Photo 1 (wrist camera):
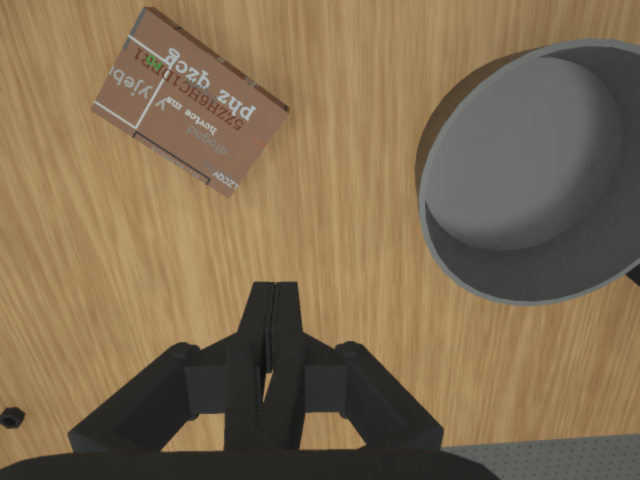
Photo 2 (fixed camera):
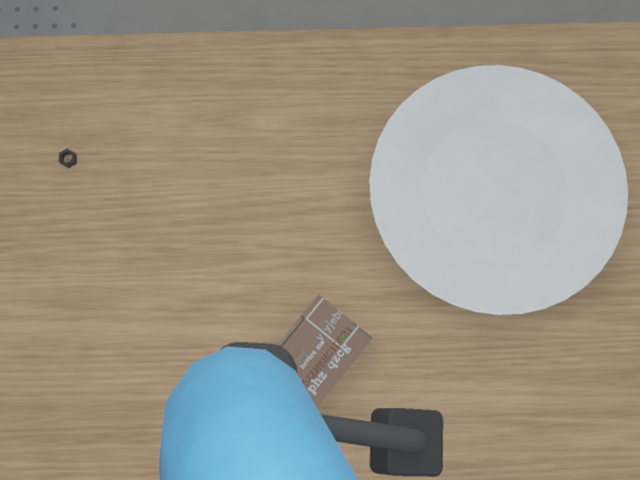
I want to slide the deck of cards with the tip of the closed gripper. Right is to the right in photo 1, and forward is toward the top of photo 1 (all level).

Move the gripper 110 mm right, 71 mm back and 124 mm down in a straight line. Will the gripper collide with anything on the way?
Yes
